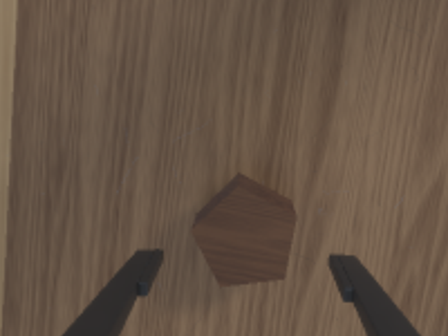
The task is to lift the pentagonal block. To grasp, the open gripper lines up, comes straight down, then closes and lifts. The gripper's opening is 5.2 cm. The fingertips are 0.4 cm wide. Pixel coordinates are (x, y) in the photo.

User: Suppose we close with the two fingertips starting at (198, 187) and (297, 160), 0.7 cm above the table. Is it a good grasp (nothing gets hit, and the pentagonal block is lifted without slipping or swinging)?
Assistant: No.
